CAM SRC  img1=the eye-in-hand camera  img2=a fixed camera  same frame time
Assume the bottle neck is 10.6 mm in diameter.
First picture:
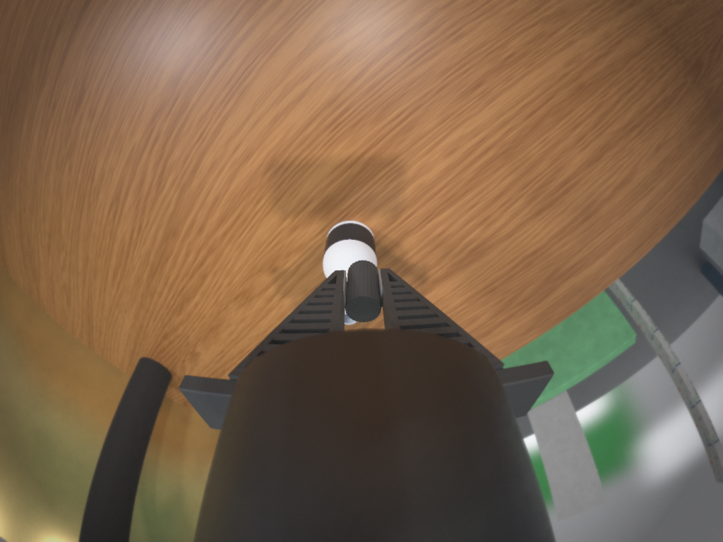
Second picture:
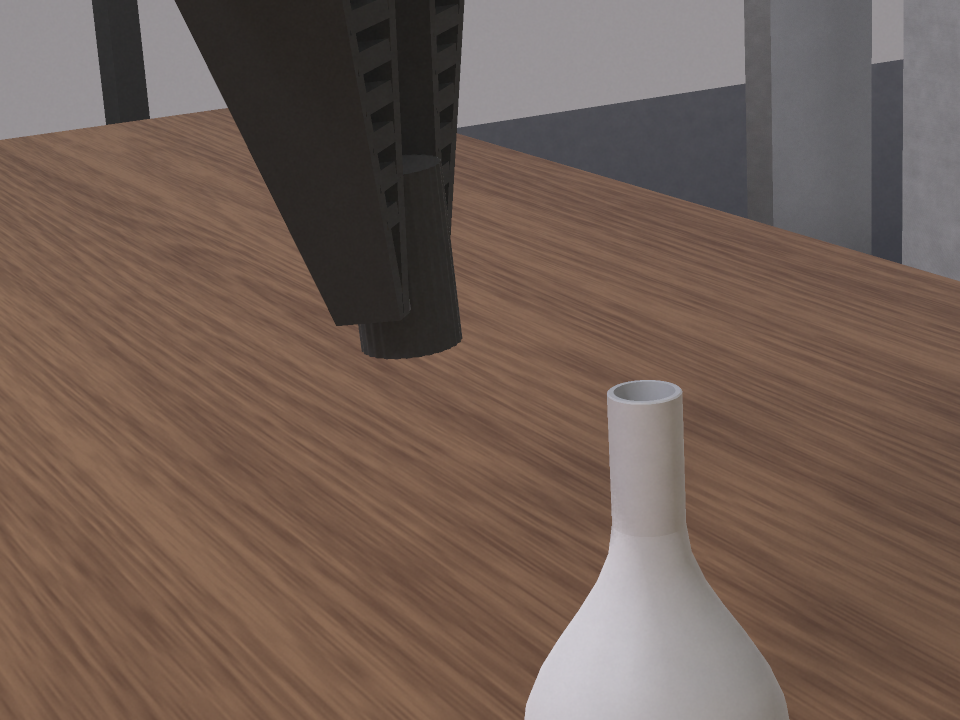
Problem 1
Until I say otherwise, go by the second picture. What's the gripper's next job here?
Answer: Tilt the grasped lid's back end 3.0° right, pivoting on its leading end. Move the grasped lid 33.1 mm right and 17.9 mm toward the camera. Then push it straight on.
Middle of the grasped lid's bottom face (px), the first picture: (362, 272)
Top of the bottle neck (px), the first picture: (348, 318)
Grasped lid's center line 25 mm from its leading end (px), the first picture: (363, 306)
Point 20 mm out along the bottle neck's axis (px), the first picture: (348, 345)
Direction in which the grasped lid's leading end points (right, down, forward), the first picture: [-0.01, -0.57, 0.82]
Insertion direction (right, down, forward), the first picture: [-0.02, -0.61, 0.79]
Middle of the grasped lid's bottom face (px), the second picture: (411, 343)
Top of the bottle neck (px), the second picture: (644, 391)
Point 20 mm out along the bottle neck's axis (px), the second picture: (639, 252)
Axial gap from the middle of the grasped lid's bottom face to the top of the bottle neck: 3.4 mm
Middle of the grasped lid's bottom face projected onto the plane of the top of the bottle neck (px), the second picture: (413, 365)
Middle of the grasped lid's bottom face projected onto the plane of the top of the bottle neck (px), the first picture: (362, 268)

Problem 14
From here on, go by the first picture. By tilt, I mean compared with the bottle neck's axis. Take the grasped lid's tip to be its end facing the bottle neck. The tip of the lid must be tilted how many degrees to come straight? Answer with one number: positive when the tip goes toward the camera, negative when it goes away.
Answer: +2.9°

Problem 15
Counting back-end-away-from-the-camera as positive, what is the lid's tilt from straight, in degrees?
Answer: -2.9 degrees
